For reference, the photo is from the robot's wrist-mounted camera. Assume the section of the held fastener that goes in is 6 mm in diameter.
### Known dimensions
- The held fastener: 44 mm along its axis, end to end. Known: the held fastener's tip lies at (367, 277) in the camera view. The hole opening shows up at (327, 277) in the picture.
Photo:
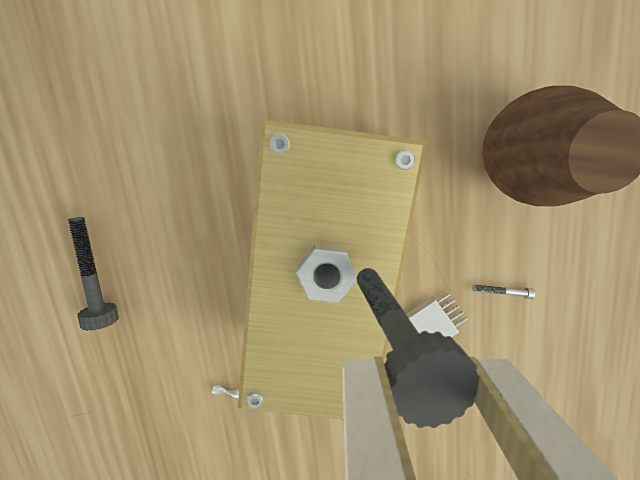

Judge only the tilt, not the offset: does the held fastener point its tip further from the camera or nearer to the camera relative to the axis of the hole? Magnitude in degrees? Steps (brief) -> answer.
If it were straight, the held fastener would be seen about 23° from end-on
It's seen about 27° from end-on
Its back end leans 27 - 23 = 4° further from the camera, so its tip points nearer to the camera
=> Nearer, 4°

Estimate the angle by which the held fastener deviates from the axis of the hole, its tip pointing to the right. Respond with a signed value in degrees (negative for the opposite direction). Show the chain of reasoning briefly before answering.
Tip at (367, 277)
30 mm back along its center line: (405, 340)
If it were straight, that would be at (387, 336)
The difference has a component of 17.1 px to the right
At about 5.35 px/mm, that's 17.1 / 5.35 = 3.2 mm
Its back end leans asin(3.2 / 30) = 6° that way, so its tip points to the left
=> -6

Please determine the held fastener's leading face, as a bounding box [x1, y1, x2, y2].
[356, 267, 377, 288]

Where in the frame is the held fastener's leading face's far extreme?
(368, 287)

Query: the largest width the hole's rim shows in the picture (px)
28 px

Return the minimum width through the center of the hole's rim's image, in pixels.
26 px

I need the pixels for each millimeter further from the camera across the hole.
3.4

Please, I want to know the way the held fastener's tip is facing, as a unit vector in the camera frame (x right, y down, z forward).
[-0.11, -0.30, 0.95]

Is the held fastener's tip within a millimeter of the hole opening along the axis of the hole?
No

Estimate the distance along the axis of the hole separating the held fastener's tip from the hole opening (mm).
4.1 mm

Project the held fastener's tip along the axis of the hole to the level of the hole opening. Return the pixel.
(365, 272)

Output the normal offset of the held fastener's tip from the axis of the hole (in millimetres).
10.5 mm
